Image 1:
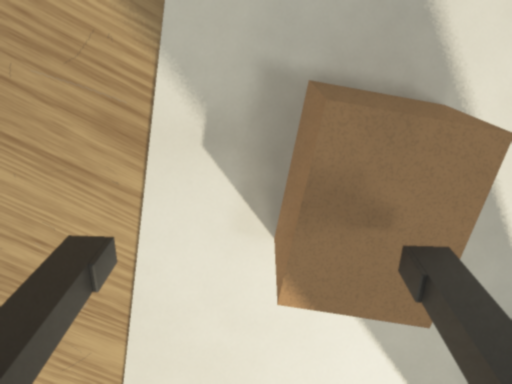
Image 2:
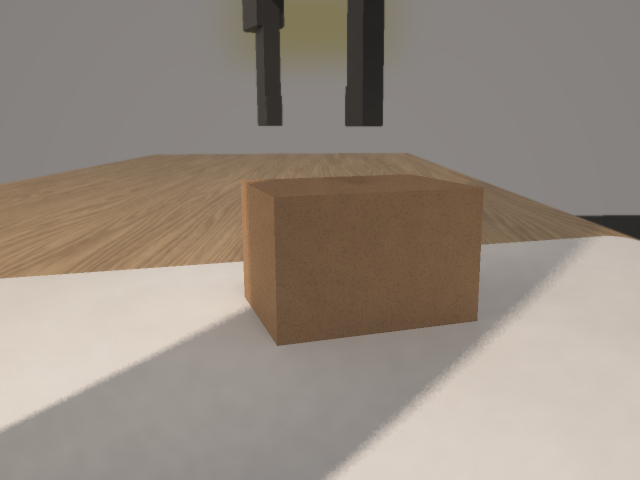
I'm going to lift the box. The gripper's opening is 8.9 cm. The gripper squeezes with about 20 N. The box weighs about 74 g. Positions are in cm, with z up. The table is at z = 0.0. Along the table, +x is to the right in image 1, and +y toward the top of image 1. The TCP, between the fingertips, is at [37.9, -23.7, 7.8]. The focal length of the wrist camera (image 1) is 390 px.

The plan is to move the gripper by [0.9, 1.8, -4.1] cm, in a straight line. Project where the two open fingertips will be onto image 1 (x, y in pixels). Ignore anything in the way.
[169, 156] and [396, 162]

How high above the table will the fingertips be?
3.8 cm

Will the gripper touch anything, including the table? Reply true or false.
true
